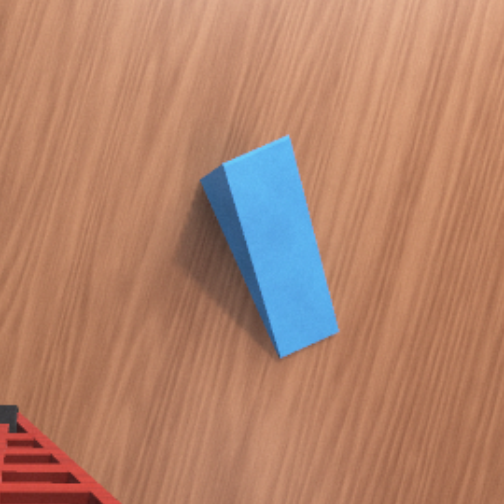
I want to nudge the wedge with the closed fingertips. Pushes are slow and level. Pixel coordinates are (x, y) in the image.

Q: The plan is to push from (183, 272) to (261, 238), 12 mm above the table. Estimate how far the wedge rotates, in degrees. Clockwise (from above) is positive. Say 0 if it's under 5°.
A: -22
